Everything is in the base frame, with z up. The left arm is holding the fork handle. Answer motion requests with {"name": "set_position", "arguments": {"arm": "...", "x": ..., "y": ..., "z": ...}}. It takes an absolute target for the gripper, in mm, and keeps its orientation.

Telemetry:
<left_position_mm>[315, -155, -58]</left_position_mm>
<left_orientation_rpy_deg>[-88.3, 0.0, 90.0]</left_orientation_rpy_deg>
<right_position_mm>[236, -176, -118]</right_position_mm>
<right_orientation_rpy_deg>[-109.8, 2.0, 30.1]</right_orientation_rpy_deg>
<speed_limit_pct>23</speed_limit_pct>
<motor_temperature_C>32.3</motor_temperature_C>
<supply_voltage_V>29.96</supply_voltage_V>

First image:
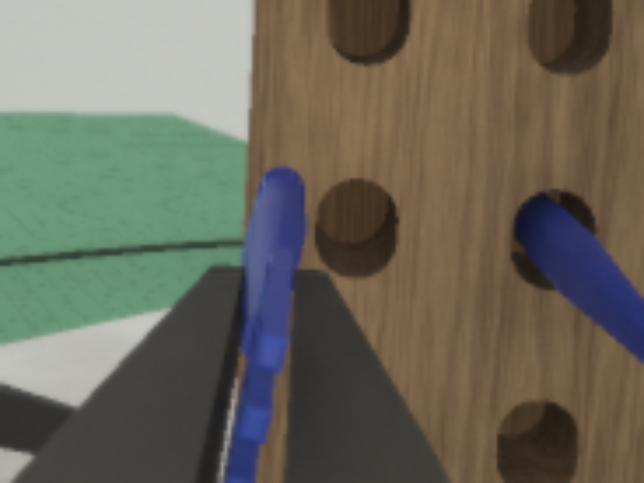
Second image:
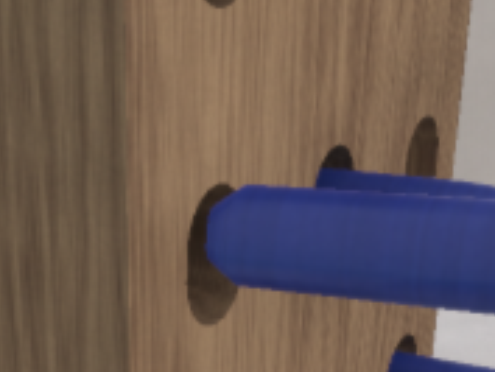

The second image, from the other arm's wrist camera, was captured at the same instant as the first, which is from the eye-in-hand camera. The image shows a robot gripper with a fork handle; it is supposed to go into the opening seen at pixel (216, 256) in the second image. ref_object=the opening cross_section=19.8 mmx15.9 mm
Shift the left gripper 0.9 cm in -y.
{"name": "set_position", "arguments": {"arm": "left", "x": 315, "y": -164, "z": -58}}
